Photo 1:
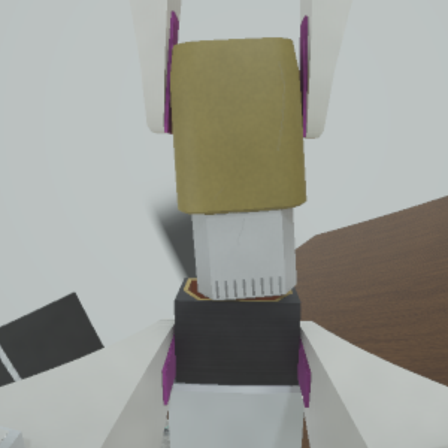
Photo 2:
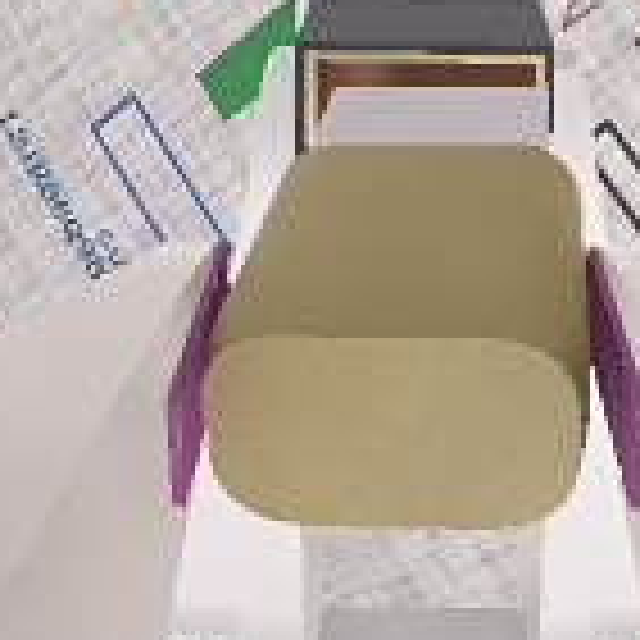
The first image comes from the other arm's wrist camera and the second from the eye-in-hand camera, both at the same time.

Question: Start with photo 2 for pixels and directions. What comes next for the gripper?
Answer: Swing the held power connector's tail end 5° right and 3° towards the camera, pivoting on its tip. Turn it 3° clockwise, as seen from its tail end. Shift the held power connector 1.9 mm left and 1.6 mm towards the camera. Then push it straight in.

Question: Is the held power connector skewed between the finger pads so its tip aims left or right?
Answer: Right
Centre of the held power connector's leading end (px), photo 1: (247, 287)
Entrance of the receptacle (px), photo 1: (237, 290)
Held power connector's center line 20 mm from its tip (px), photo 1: (241, 191)
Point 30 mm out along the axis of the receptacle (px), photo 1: (240, 145)
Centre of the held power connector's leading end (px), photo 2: (444, 150)
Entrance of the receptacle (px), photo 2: (424, 131)
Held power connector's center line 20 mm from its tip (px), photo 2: (427, 242)
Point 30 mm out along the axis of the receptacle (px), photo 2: (424, 258)
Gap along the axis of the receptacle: 1.0 mm
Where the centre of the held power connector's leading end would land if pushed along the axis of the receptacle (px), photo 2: (444, 147)
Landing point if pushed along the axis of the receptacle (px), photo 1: (247, 292)

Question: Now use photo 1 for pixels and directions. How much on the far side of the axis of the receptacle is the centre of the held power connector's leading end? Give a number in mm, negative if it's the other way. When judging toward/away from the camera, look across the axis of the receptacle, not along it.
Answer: -1.6

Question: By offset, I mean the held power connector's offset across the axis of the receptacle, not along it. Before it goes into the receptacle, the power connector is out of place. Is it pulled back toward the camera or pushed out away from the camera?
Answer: Pulled back
